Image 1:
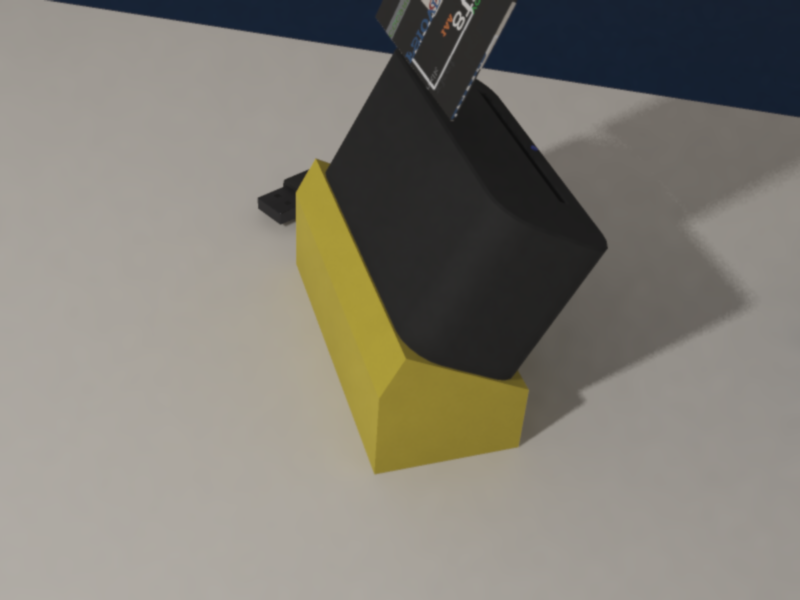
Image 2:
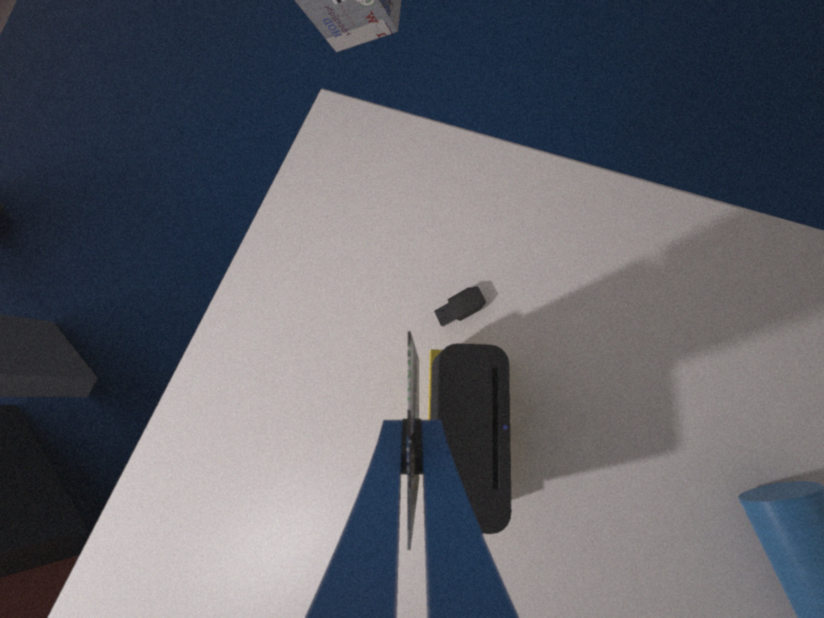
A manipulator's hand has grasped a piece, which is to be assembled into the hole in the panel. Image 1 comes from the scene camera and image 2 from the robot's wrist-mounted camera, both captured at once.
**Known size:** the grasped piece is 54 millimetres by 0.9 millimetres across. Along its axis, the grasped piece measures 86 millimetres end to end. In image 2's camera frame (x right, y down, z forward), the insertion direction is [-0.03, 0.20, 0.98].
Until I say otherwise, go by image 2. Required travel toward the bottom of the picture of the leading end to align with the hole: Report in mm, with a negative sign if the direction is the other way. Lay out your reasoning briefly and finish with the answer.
Leading end at [418, 418], hole at [495, 426]
Gap along the axis ≈ 6.6 mm
Pushed straight in, it lands at [417, 417]
Its miss has a component of 9.6 px toward the top of the picture
Scale that way ≈ 2.18 px/mm
Offset = 9.6 / 2.18 = 4.4 mm
Final answer: 4.4

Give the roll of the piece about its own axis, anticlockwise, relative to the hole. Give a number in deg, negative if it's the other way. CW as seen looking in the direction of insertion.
2

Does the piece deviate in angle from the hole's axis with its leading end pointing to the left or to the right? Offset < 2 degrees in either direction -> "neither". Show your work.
Leading end at [418, 418]
50 mm back along its center line: [414, 425]
If it were straight, that would be at [424, 427]
The difference has a component of 10.6 px to the left
At about 2.93 px/mm, that's 10.6 / 2.93 = 3.6 mm
Its back end leans asin(3.6 / 50) = 4° that way, so its leading end points to the right
Final answer: right

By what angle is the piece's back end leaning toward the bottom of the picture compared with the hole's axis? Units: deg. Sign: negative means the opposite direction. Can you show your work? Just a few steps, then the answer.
Leading end at [418, 418]
50 mm back along its center line: [414, 425]
If it were straight, that would be at [424, 427]
The difference has a component of 1.6 px toward the top of the picture
At about 3.04 px/mm, that's 1.6 / 3.04 = 0.5 mm
Its back end leans asin(0.5 / 50) = 1° that way, so its leading end points toward the bottom of the picture
Final answer: -1
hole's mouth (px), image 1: [520, 143]
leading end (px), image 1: [411, 65]
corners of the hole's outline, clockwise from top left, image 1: [478, 90], [486, 93], [568, 204], [560, 201]
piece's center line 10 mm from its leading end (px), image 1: [429, 27]
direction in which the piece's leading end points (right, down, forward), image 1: [-0.43, 0.78, 0.46]
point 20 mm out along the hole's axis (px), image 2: [506, 430]
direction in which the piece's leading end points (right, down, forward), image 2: [0.04, 0.21, 0.98]
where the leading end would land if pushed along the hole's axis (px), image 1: [397, 88]
